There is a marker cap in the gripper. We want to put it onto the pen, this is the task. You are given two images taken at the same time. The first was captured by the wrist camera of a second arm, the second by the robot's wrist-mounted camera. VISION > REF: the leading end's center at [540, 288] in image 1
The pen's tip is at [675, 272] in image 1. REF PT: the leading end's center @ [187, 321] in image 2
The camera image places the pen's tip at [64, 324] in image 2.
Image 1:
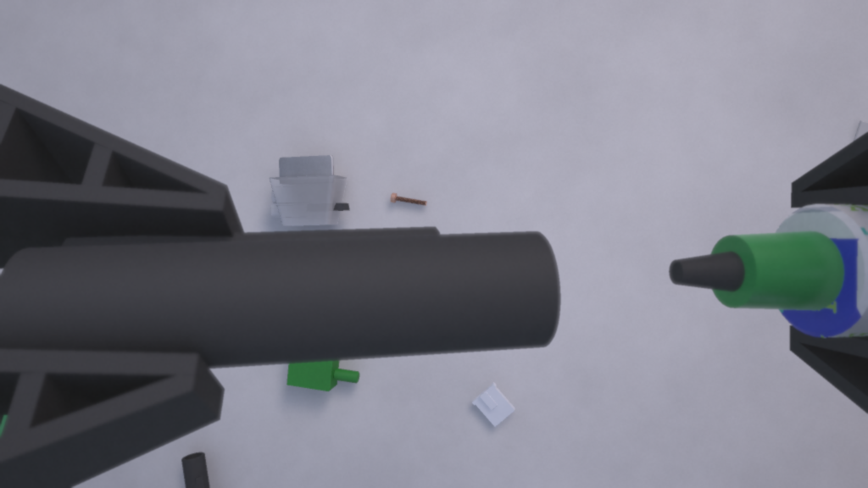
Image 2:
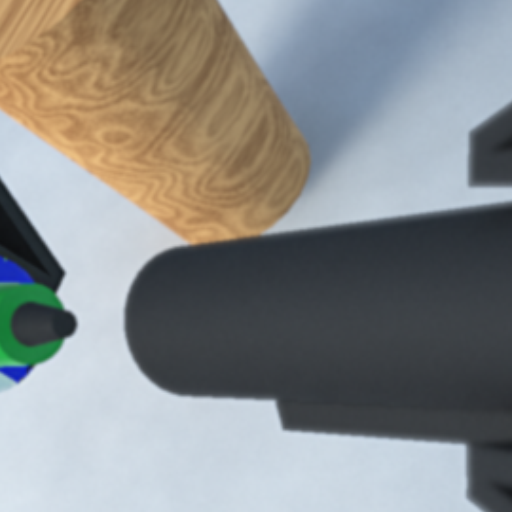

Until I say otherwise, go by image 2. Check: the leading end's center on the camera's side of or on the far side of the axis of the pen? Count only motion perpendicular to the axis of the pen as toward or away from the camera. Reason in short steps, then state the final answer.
Image 2: leading end at [187, 321], pen at [64, 324]
Image 1: leading end at [540, 288], pen at [675, 272]
Let g be the gap along the axis, d the offset away from image 2's camera, and s the offset downward in image 2
s ≈ -0.2 mm
In image 2 it looks 10.8 mm out along the axis: 0.49 g + 0.87 d = 10.8
In image 1 it looks 14.8 mm out along the axis: 0.85 g + 0.48 d + 0.23 s = 14.8
Solving: g = 15.3 mm, d = 3.8 mm
Answer: Far side

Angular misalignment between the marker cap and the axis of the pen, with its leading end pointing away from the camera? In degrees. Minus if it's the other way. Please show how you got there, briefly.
Leading end at [187, 321]
30 mm back along its center line: [456, 309]
If it were straight, that would be at [446, 318]
The difference has a component of 10.2 px away from the camera
At about 11.94 px/mm, that's 10.2 / 11.94 = 0.9 mm
Its rear end leans asin(0.9 / 30) = 2° that way, so its leading end points towards the camera
Answer: -2

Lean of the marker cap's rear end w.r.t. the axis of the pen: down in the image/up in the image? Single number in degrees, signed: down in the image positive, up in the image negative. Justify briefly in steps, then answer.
Leading end at [187, 321]
30 mm back along its center line: [456, 309]
If it were straight, that would be at [446, 318]
The difference has a component of 9.3 px up in the image
At about 14.63 px/mm, that's 9.3 / 14.63 = 0.6 mm
Its rear end leans asin(0.6 / 30) = 1° that way, so its leading end points down in the image
Answer: -1
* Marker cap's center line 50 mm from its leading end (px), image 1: [84, 310]
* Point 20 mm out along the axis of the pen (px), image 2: [180, 323]
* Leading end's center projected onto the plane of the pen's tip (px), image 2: [98, 322]
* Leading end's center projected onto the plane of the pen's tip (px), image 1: [660, 286]

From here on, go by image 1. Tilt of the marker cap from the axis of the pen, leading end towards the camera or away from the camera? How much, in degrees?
Towards, 1°
